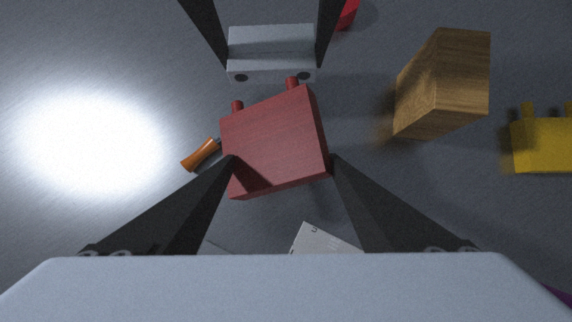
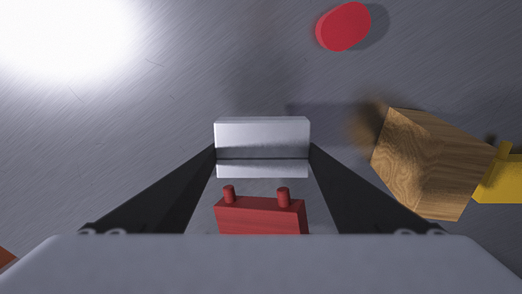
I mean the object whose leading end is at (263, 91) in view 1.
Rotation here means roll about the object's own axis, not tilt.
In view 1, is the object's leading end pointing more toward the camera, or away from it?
away
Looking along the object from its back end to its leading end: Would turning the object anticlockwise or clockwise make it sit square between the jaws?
clockwise
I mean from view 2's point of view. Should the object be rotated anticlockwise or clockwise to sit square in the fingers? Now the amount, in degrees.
26° anticlockwise
